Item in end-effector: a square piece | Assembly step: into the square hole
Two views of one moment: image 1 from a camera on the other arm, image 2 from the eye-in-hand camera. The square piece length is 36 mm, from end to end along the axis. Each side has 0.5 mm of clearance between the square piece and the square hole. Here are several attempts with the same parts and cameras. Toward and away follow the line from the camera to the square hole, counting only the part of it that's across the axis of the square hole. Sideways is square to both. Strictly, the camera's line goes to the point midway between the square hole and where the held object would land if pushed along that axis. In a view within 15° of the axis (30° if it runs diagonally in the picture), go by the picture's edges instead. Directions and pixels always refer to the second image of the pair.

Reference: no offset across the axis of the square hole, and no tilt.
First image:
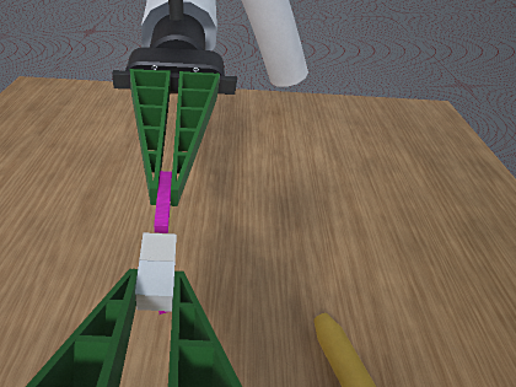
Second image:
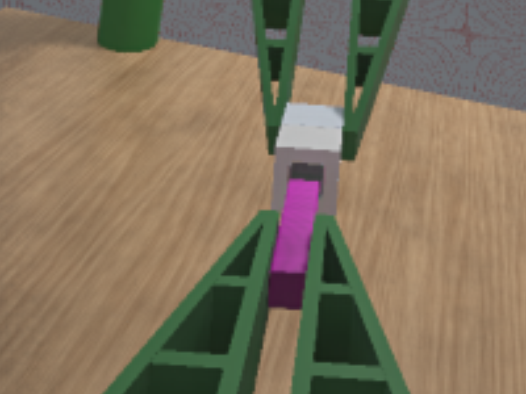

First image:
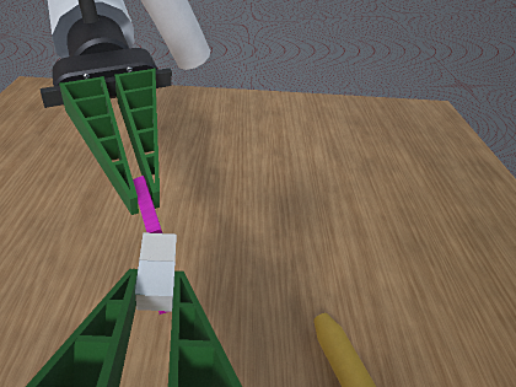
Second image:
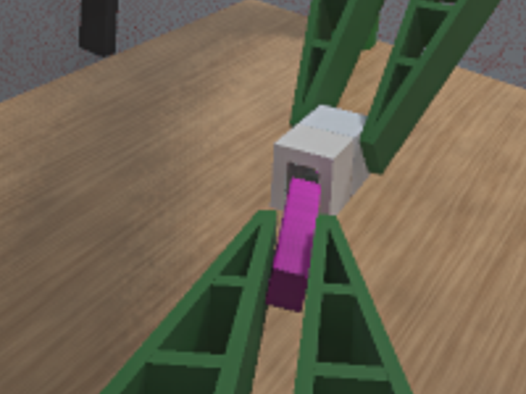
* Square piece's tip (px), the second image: (303, 195)
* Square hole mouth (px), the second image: (301, 183)
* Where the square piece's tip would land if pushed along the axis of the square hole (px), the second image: (310, 187)

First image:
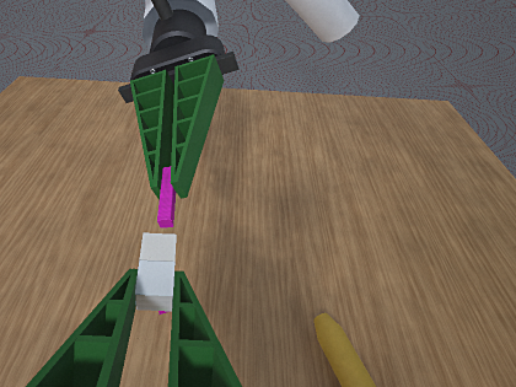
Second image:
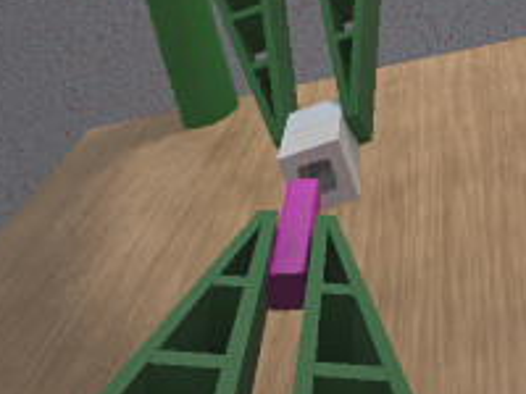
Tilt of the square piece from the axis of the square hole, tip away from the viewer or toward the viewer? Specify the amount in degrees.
Toward, 1°
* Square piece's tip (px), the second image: (304, 194)
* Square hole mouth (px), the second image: (318, 179)
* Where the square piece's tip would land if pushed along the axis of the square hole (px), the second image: (308, 174)
